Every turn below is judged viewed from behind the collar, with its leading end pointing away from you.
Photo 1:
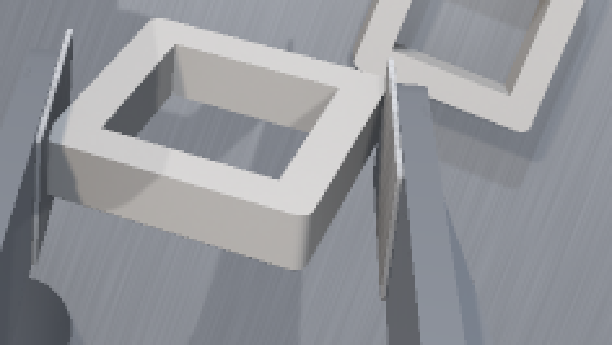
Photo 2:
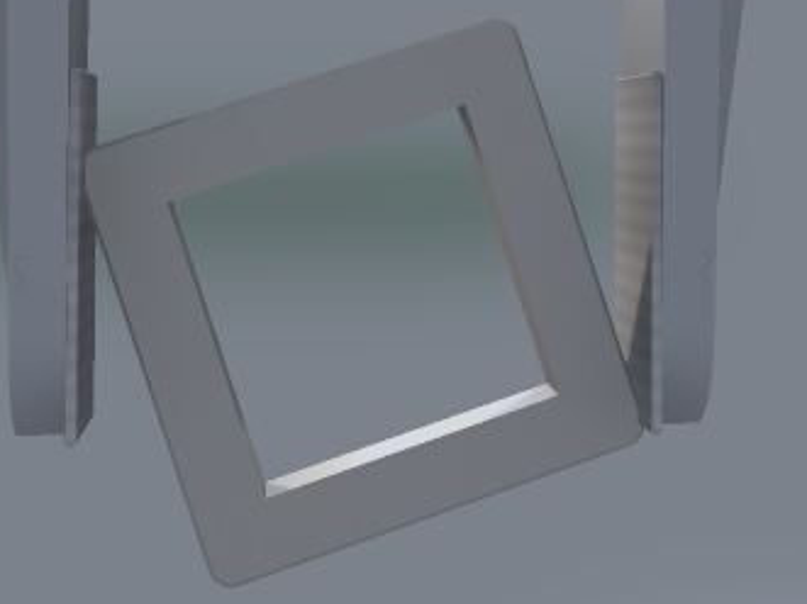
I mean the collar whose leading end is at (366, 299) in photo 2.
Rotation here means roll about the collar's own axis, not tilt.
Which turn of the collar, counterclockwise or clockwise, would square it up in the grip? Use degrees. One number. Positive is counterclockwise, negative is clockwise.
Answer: 18

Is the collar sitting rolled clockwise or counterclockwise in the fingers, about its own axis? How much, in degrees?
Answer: 18° clockwise

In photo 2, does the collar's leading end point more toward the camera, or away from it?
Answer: Toward
